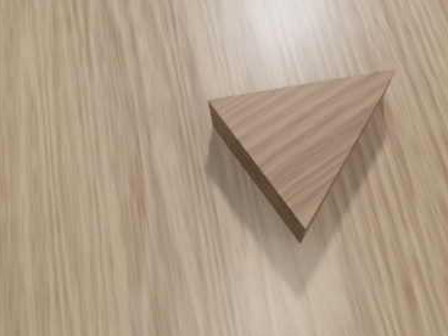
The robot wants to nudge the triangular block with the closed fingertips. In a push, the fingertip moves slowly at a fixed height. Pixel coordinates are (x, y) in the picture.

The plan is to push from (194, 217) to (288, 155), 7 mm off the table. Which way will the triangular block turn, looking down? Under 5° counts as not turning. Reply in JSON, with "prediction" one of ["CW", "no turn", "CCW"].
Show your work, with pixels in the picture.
In the picture, it goes mostly right.
The center of mass is at (301, 141). Projected to the push's height, it's at (300, 146).
The push's line passes through the center of mass.
Pushing right, through the center of mass, slides it with almost no turn.
Answer: {"prediction": "no turn"}
